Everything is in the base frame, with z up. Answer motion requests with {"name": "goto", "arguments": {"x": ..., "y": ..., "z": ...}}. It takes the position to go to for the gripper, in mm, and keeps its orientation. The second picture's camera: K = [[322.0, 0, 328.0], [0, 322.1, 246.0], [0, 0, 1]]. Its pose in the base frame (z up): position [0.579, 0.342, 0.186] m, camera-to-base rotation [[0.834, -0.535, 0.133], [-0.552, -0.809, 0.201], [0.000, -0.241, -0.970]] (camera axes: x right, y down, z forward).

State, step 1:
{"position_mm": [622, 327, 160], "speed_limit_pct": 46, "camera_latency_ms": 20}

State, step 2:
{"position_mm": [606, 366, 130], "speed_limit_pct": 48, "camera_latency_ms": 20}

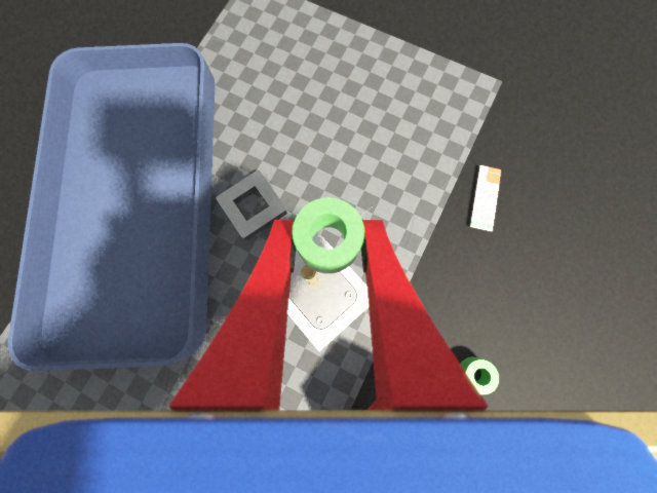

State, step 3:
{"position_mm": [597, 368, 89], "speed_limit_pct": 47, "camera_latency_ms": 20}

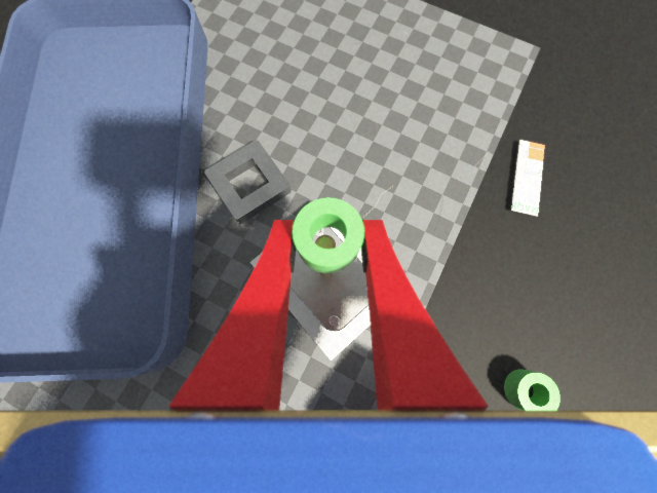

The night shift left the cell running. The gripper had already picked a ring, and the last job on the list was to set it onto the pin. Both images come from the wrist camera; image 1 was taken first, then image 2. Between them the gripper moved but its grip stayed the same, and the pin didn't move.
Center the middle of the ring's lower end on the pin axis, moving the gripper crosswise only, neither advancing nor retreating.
{"name": "goto", "arguments": {"x": 596, "y": 369, "z": 89}}
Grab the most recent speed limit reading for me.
47%
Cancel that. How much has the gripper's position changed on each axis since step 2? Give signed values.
[-9, 2, -41]
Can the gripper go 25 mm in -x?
{"name": "goto", "arguments": {"x": 572, "y": 368, "z": 89}}
